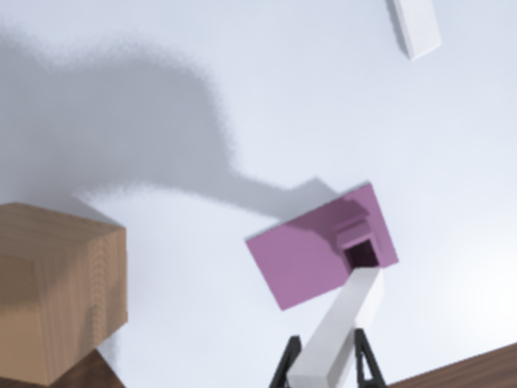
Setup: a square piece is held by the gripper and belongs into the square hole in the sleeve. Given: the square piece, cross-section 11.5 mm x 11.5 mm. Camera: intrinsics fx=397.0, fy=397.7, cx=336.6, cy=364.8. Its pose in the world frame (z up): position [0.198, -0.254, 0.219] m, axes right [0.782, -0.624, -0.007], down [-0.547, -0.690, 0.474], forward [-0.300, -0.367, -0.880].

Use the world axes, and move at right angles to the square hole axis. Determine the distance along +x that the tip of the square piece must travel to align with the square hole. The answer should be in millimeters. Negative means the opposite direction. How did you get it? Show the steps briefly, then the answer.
Move right ≈ -3.4 mm, along [0.78, -0.62, 0.00]
Move down in the image ≈ -8.4 mm, along [-0.62, -0.78, 0.00]
x: -3.4 × 0.78 + -8.4 × -0.62 = 2.6 mm
Final answer: 2.6

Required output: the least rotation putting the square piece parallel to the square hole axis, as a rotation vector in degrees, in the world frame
[4, 17, 0]

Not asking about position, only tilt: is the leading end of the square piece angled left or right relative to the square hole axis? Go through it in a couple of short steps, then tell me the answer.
Leading end at (369, 280)
50 mm back along its center line: (336, 342)
If it were straight, that would be at (380, 326)
The difference has a component of 42.8 px left
At about 3.14 px/mm, that's 42.8 / 3.14 = 13.6 mm
Its tail end leans asin(13.6 / 50) = 16° that way, so its leading end points right
Final answer: right

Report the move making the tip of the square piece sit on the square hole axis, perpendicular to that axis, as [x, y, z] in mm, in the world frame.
[2.6, 8.7, 0.0]

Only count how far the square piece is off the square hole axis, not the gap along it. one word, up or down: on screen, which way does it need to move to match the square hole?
up

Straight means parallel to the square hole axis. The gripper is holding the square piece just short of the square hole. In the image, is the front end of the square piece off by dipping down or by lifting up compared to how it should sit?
up

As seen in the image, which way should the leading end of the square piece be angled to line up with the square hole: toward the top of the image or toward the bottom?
bottom

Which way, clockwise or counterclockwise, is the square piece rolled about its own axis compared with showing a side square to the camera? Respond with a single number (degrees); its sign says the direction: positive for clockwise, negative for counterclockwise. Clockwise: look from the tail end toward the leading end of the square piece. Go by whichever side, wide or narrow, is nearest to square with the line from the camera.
-32

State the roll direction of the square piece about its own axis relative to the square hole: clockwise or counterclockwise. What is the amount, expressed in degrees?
16° clockwise
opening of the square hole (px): (361, 257)
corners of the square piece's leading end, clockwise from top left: (355, 268), (381, 267), (384, 293), (358, 293)
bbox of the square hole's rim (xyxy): [342, 238, 380, 276]
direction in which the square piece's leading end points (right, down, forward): [0.28, -0.57, 0.78]
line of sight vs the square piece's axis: 26°
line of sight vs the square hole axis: 14°
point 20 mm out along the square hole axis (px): (364, 270)

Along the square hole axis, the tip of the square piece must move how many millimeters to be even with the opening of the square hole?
Hard to tell from nearly end-on: probably 1 to 19 mm. A side view would settle it.
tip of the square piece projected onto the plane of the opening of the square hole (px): (368, 277)
